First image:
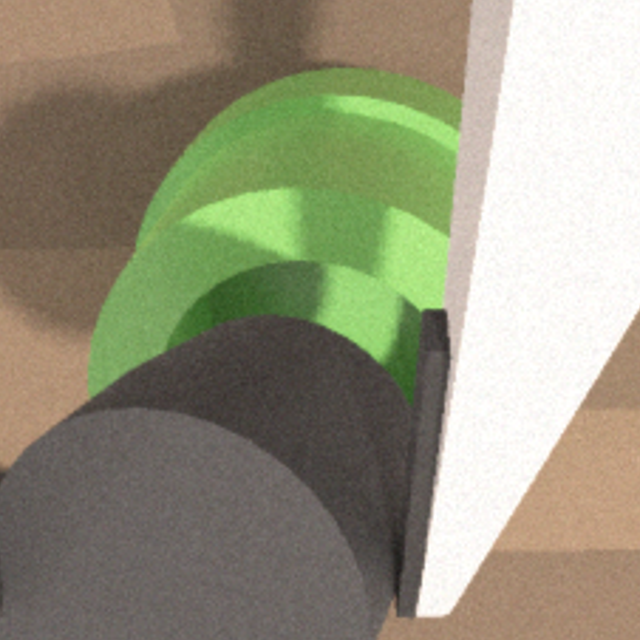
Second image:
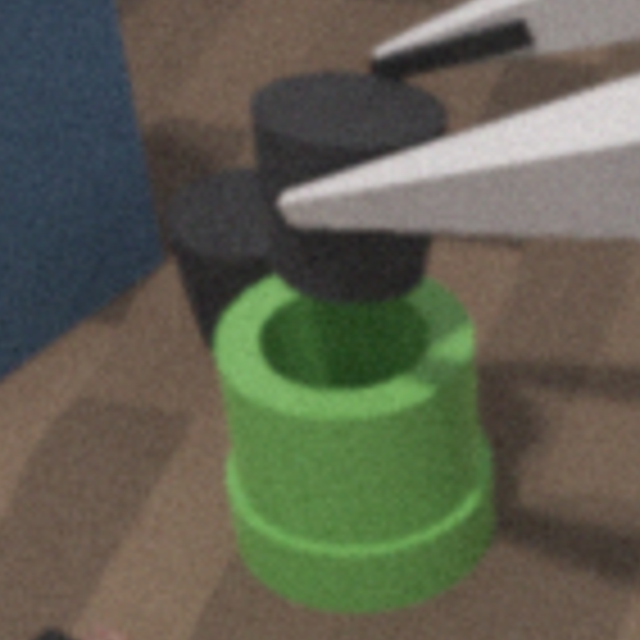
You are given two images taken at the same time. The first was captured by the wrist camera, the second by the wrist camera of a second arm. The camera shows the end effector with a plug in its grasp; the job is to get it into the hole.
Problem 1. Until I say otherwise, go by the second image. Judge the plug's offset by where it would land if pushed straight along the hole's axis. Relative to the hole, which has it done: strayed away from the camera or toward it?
toward
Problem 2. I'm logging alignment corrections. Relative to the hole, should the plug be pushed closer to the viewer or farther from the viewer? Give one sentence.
It should be pushed farther from the viewer.
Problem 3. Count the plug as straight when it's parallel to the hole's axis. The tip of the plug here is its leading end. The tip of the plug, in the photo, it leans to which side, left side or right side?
left
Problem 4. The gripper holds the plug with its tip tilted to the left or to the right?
The tip is tilted to the left.
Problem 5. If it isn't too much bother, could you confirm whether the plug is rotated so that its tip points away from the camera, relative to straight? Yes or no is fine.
No
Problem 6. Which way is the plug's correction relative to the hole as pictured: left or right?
Left
